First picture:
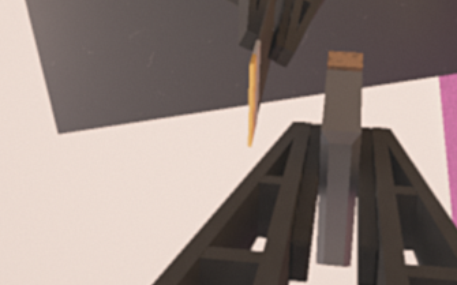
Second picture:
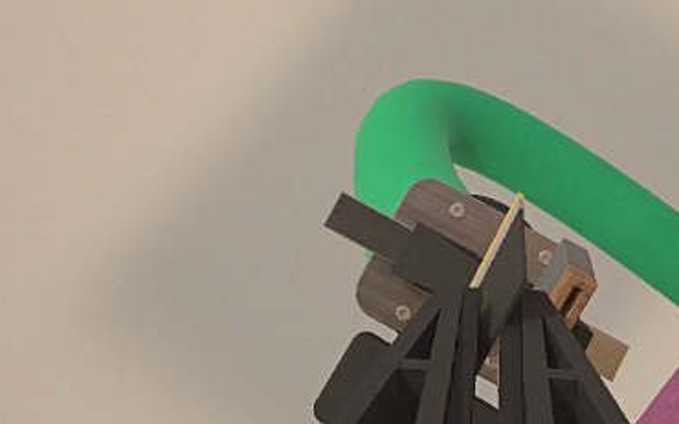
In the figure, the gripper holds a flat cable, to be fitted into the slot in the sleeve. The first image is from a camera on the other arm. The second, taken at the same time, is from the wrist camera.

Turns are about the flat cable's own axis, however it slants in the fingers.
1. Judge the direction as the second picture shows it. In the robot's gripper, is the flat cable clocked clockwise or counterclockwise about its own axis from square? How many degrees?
24° clockwise
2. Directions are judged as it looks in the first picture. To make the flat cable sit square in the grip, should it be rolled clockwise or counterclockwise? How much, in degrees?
24° clockwise
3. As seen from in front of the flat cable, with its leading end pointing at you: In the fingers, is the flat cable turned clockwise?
No
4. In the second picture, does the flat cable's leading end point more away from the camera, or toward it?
Away
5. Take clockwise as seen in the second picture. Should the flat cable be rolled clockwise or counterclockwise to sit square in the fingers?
Counterclockwise
